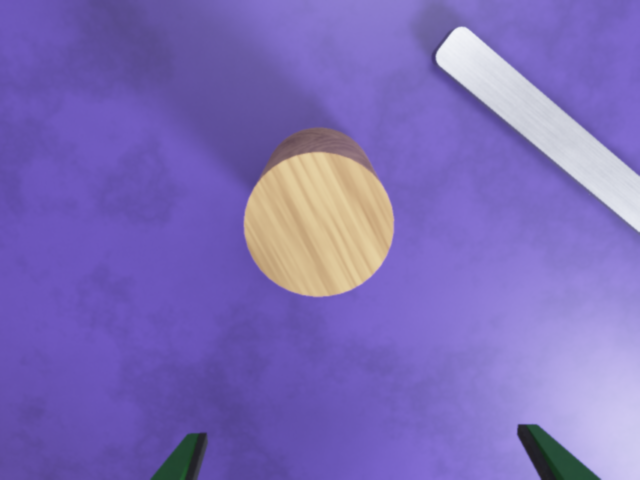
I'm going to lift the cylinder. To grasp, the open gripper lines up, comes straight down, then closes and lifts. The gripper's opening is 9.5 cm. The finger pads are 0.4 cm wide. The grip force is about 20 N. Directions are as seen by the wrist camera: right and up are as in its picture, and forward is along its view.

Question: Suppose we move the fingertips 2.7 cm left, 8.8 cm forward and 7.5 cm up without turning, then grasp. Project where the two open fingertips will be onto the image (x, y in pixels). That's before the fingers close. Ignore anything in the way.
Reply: (188, 209) and (393, 203)

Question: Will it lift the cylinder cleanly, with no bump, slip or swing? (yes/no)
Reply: yes

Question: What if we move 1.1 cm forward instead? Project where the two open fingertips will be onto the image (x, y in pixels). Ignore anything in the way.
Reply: (214, 425) and (504, 417)

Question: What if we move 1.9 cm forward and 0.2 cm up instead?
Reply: (218, 411) and (497, 403)

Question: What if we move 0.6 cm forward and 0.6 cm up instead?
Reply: (211, 410) and (510, 402)

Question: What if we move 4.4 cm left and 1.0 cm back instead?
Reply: (50, 449) and (377, 440)
